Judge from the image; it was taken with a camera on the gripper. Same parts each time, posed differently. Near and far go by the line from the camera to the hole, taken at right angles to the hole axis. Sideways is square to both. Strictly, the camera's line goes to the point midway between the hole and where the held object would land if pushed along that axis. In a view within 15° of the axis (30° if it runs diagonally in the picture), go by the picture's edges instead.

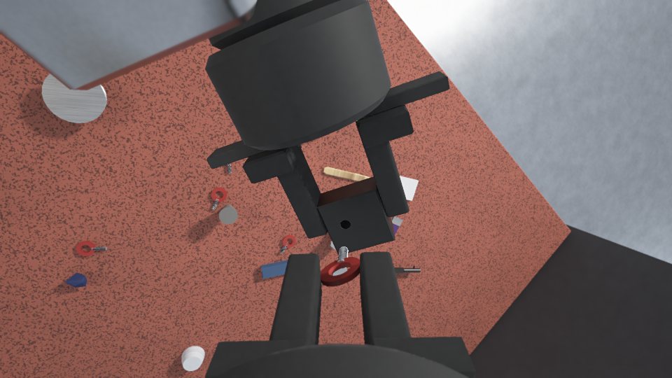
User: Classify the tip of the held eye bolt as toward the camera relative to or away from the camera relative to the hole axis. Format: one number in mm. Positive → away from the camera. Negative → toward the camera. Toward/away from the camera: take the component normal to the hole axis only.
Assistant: -1.3
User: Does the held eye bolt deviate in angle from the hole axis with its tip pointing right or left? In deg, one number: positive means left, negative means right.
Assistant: -1.4
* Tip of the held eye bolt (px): x=343, y=250
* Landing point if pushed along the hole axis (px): x=346, y=222
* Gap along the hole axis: 23.8 mm

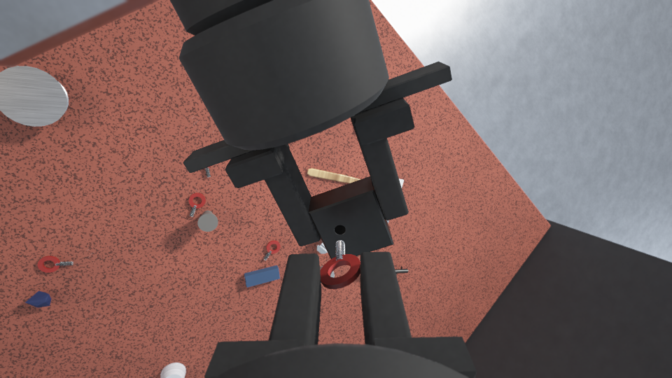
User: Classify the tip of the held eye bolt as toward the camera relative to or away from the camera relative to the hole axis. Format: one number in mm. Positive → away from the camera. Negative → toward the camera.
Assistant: 0.0
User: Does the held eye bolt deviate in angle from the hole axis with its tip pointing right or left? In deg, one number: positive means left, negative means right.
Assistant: 0.0
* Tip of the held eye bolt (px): x=340, y=243
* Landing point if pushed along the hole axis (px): x=340, y=230
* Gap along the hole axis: 11.2 mm

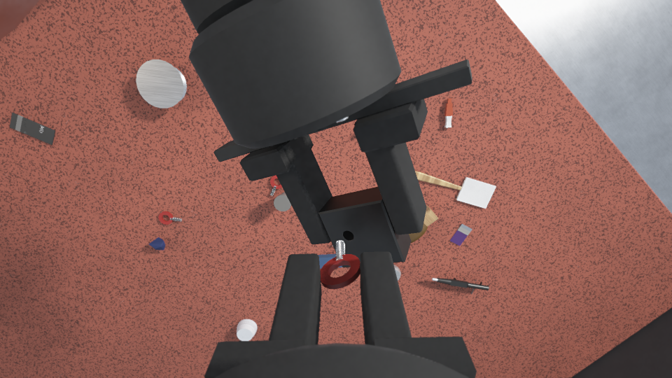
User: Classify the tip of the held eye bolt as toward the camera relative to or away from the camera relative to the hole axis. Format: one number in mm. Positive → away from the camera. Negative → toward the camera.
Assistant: 0.9
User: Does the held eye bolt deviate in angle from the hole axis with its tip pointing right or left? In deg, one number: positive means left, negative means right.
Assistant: 17.7
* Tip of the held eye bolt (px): x=340, y=243
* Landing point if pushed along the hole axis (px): x=345, y=235
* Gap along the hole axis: 6.4 mm

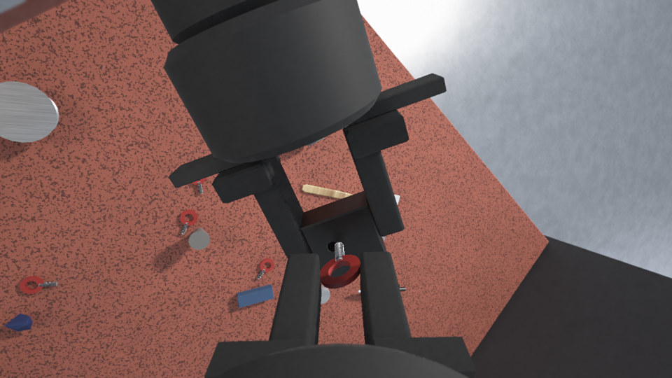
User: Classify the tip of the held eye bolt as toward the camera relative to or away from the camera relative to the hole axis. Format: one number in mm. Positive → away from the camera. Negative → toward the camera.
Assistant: -2.2
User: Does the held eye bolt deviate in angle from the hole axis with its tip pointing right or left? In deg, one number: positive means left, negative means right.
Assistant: 1.1
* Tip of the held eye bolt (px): x=338, y=245
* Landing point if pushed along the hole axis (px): x=338, y=242
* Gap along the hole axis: 2.4 mm

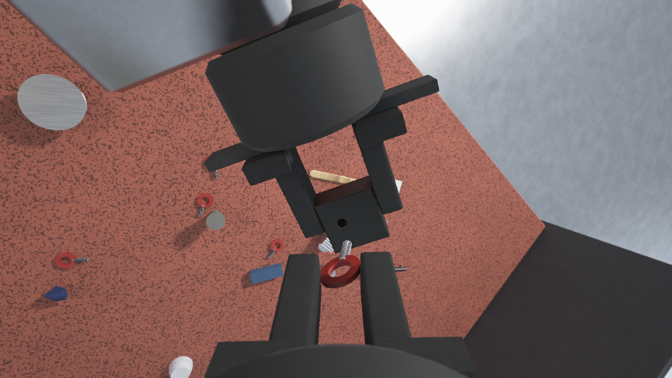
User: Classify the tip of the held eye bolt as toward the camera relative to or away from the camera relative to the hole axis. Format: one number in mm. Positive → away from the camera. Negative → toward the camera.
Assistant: -6.2
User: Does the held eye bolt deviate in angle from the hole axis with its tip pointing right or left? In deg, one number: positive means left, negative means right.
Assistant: -9.9
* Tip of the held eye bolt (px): x=347, y=243
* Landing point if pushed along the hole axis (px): x=346, y=212
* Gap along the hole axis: 28.8 mm

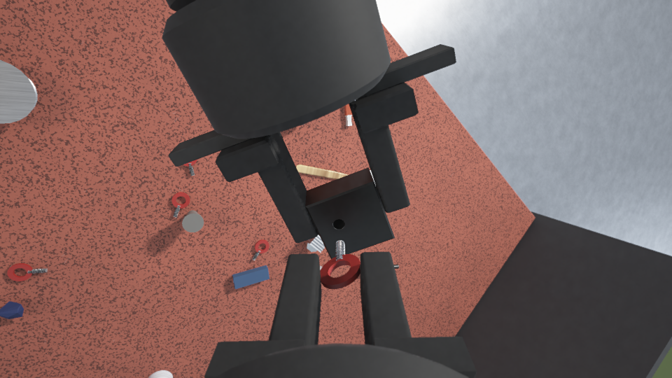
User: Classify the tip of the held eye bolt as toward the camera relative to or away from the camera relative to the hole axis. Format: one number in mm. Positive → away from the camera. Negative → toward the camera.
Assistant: 6.4
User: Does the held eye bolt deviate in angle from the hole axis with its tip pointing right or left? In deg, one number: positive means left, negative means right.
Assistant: -3.0
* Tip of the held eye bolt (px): x=340, y=243
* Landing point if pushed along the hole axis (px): x=339, y=236
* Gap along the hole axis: 5.6 mm

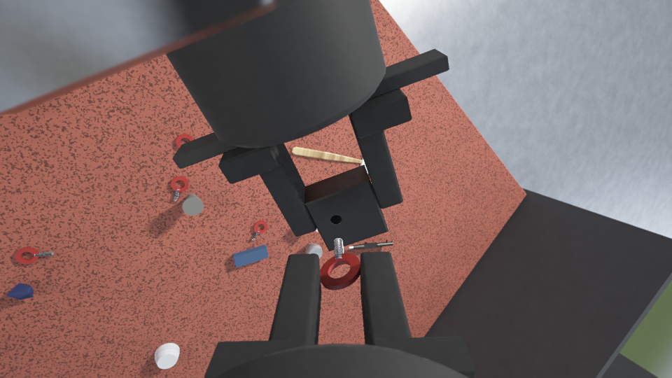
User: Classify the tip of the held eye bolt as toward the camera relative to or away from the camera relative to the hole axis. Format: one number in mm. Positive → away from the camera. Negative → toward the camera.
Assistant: 1.2
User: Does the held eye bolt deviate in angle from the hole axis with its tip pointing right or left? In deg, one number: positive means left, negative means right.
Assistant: -1.2
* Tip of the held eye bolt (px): x=338, y=241
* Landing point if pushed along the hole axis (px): x=336, y=222
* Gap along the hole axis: 14.4 mm

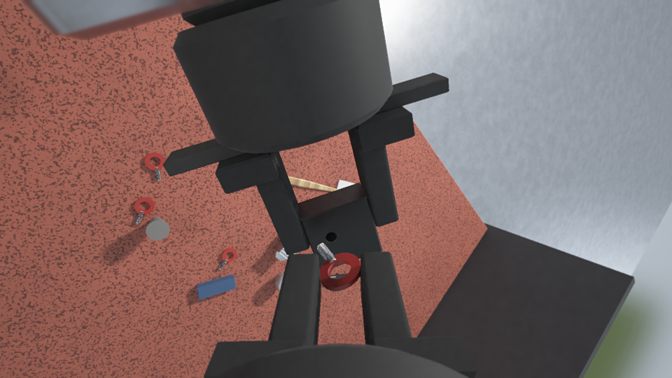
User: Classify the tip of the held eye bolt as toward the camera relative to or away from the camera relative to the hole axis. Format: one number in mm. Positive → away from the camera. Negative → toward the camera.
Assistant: -1.4
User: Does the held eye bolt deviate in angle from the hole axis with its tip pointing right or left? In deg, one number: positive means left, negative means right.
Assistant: 17.0
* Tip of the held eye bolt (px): x=321, y=247
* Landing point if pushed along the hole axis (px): x=319, y=237
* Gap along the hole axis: 7.6 mm
